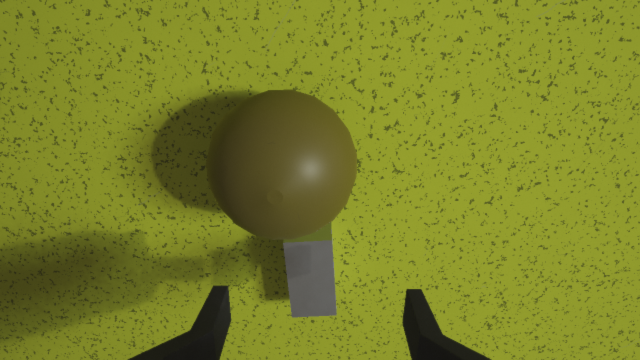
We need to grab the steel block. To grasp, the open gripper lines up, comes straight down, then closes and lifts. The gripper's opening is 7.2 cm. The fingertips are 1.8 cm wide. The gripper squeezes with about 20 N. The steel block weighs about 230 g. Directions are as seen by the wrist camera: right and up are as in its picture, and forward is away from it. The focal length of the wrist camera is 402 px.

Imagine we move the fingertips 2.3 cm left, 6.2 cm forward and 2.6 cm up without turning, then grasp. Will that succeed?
No.

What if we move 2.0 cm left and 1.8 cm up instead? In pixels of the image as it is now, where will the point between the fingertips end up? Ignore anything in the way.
(269, 262)

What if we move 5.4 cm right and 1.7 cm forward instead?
(436, 293)

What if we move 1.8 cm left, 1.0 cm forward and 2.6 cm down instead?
(276, 356)

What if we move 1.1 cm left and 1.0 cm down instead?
(291, 329)

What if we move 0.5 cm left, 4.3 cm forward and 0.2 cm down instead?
(307, 283)
